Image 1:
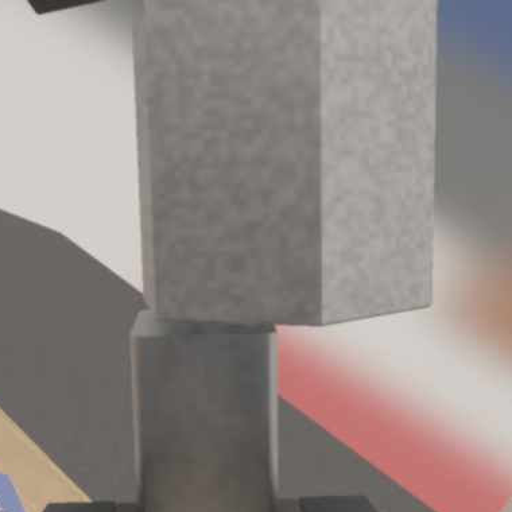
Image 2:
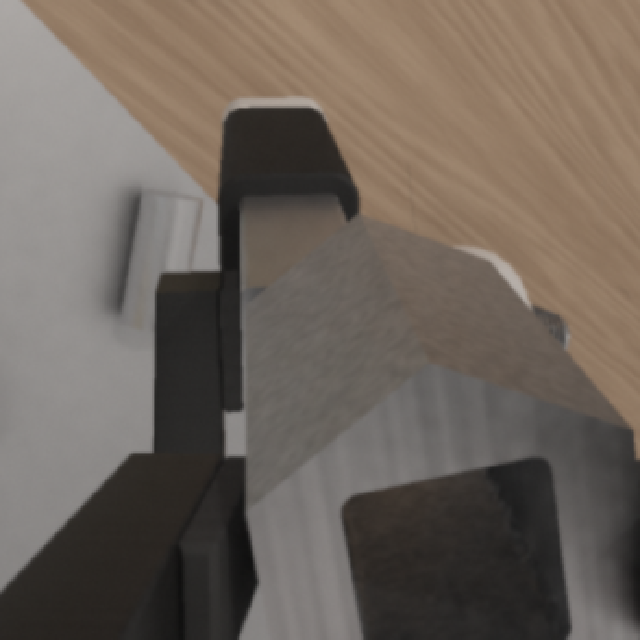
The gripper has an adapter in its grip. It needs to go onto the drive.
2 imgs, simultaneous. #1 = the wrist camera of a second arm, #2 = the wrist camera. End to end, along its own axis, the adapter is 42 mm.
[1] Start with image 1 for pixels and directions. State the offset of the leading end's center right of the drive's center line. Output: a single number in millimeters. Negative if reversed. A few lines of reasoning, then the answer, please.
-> Leading end at [278, 304], drive at [203, 320]
Gap along the axis ≈ 1.4 mm
Pushed straight on, it lands at [278, 319]
Its miss has a component of 74.7 px right
Scale that way ≈ 10.76 px/mm
Offset = 74.7 / 10.76 = 6.9 mm
Answer: 6.9
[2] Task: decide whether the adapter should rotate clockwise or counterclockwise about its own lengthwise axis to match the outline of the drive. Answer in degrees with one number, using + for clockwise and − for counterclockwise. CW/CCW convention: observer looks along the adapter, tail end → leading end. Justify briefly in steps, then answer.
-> Across its leading end, its midline runs from [149, 310] to [400, 298]
Matched to the drive, that would run from [149, 308] to [406, 300]
So it's rolled about 8° counterclockwise
Answer: 8
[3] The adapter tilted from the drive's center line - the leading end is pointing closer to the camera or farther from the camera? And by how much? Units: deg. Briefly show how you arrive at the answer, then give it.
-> If it were straight, the adapter would be seen about 80° from end-on
It's seen about 82° from end-on
Its tail end leans 82 - 80 = 2° farther from the camera, so its leading end points closer to the camera
Answer: 2° closer
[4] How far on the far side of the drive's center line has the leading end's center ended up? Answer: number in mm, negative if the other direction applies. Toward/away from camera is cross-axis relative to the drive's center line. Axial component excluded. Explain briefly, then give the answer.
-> Image 1: leading end at [278, 304], drive at [203, 320]
Image 2: leading end at [379, 348], drive at [307, 346]
Let g be the gap along the axis, d the offset away from image 1's camera, and s the offset to the right in image 1
s ≈ 6.9 mm
In image 1 it looks 1.3 mm out along the axis: 0.98 g + 0.19 d - 0.01 s = 1.3
In image 2 it looks 1.5 mm out along the axis: 0.37 g - 0.91 d + 0.18 s = 1.5
Solving: g = 1.3 mm, d = 0.3 mm
Answer: 0.3
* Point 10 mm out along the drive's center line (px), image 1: [200, 212]
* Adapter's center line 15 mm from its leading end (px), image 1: [275, 138]
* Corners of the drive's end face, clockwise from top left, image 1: [140, 310], [266, 307], [278, 333], [129, 336]
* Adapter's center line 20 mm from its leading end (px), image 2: [409, 430]
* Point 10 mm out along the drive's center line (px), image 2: [314, 387]
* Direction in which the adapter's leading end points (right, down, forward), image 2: [-0.18, -0.20, 0.96]
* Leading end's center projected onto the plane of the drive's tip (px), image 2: [378, 343]
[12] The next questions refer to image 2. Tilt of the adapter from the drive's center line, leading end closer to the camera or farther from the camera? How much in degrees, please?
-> 2° farther
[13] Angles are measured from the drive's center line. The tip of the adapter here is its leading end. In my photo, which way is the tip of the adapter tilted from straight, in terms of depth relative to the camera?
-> Away from the camera
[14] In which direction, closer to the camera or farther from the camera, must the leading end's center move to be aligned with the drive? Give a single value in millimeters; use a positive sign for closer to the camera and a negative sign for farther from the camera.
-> 1.6
